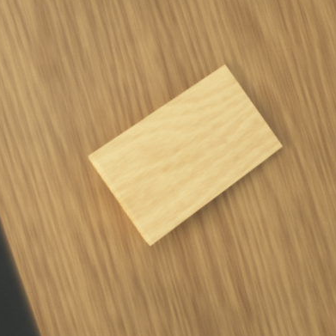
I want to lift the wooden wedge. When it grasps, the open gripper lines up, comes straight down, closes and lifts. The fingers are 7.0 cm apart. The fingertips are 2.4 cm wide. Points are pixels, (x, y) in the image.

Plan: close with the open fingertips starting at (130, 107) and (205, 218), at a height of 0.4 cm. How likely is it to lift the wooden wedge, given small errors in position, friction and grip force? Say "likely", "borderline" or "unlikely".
likely
